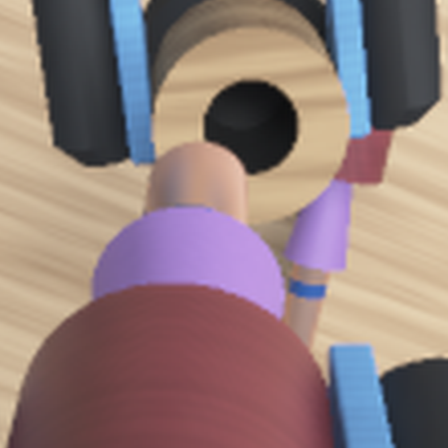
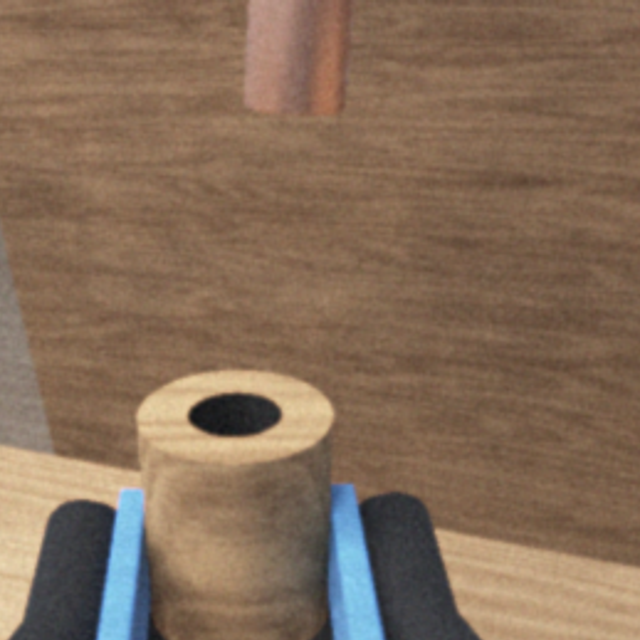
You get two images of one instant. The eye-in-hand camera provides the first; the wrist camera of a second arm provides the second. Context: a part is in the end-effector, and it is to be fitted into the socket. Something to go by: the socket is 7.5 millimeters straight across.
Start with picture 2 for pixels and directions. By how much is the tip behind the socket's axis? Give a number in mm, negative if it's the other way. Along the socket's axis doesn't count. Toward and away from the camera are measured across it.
-1.3
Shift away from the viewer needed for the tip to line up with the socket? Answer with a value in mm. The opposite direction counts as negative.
+1.3
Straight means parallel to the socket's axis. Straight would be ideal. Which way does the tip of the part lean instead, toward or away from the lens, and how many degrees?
Toward the lens, 7.8°
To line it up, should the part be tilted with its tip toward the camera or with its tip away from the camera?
Tilt it 7.8° with its tip away from the camera.
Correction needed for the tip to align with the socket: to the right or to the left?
left
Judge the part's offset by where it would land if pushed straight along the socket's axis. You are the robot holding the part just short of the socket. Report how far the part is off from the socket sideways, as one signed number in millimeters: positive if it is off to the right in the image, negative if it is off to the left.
+4.5 mm
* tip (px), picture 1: [197, 187]
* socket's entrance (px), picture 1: [251, 127]
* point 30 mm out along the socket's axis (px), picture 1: [272, 224]
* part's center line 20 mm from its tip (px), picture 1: [185, 314]
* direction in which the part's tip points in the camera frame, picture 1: [0.06, -0.48, 0.87]
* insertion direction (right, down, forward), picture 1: [0.01, -0.35, 0.93]
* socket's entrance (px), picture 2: [234, 414]
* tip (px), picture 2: [294, 108]
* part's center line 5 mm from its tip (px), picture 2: [300, 26]
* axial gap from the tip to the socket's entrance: 23.4 mm
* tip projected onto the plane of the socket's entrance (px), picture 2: [293, 421]
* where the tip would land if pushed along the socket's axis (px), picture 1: [191, 116]
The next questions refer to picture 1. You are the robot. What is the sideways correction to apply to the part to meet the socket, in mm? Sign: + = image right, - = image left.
+4.6 mm
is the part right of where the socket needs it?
no
